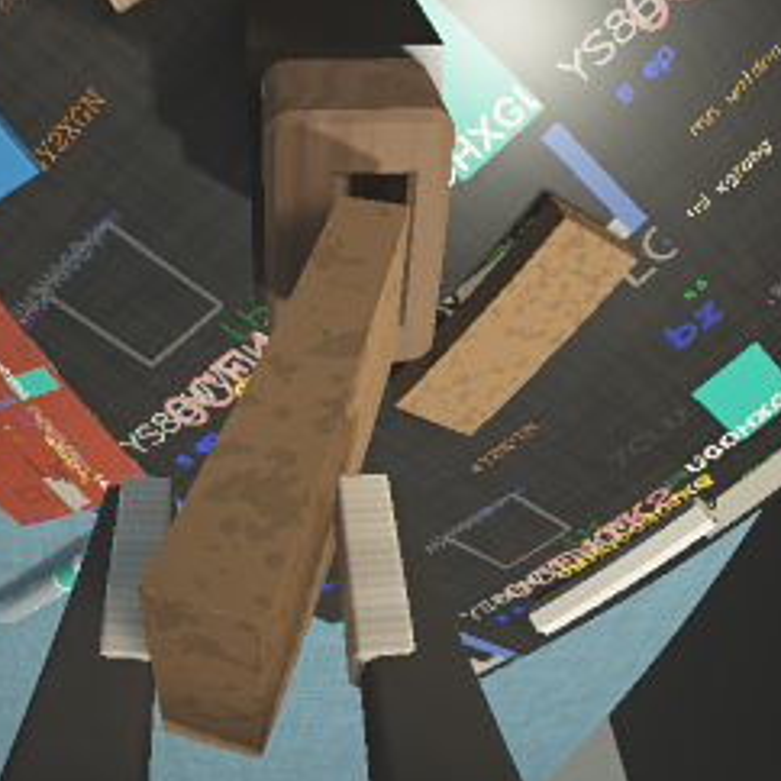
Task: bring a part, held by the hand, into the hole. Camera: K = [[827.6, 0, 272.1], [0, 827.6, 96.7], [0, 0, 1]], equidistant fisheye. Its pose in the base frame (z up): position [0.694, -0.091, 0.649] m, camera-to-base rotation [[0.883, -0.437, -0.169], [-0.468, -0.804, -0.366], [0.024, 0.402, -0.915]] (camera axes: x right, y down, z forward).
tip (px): (368, 280)
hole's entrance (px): (369, 255)
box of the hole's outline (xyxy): [331, 177, 409, 325]
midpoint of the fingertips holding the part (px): (254, 495)
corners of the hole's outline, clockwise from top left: (336, 179), (409, 177), (397, 322), (331, 325)
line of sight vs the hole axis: 36°
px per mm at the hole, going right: 6.5
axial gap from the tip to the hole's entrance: 0.7 cm
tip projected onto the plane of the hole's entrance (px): (362, 252)
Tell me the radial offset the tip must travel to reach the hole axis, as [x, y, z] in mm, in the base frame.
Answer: [0.6, -1.0, 0.0]
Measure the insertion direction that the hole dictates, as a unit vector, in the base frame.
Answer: [0.00, 0.00, -1.00]
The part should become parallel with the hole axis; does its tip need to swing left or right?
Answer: left
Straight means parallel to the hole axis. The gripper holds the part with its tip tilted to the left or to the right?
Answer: The tip is tilted to the right.
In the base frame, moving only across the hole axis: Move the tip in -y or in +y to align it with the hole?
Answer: -y
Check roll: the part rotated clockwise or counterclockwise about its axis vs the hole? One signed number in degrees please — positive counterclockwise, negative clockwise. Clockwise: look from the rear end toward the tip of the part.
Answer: -1
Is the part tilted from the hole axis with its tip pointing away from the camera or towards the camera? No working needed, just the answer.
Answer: away
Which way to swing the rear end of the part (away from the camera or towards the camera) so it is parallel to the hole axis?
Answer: away
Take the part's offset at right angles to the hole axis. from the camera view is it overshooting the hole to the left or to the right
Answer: to the left
